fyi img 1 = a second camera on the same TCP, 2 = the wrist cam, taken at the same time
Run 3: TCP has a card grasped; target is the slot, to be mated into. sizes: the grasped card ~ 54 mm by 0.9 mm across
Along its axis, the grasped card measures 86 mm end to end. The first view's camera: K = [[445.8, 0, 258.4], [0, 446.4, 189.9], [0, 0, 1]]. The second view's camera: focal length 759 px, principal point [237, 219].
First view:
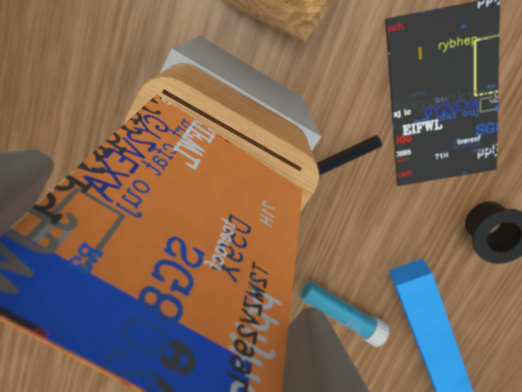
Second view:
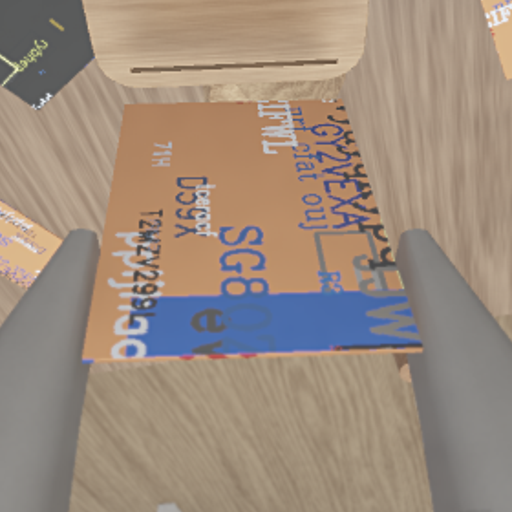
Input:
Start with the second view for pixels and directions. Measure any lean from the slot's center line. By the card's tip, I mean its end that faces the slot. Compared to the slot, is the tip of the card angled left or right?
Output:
Left.
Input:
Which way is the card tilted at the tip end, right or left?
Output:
Left
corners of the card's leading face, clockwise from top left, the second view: [130, 103], [336, 98], [335, 102], [130, 106]
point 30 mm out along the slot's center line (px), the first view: [229, 158]
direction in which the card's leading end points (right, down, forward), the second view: [-0.04, -0.59, 0.81]
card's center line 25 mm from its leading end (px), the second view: [238, 155]
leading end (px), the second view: [233, 102]
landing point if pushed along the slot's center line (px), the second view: [234, 66]
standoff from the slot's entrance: 15.6 mm
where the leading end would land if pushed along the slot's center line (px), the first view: [234, 131]
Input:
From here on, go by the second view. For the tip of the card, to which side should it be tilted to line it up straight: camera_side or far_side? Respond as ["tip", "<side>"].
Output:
["tip", "camera_side"]
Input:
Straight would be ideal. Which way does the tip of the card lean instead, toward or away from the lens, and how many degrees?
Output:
Away from the lens, 11°
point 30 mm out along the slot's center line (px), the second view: [232, 140]
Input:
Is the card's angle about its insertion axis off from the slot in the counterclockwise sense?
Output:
No.
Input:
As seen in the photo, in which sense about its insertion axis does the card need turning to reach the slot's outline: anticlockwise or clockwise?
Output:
anticlockwise
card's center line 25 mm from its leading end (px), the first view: [213, 182]
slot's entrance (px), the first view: [234, 131]
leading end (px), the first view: [231, 144]
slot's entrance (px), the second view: [233, 66]
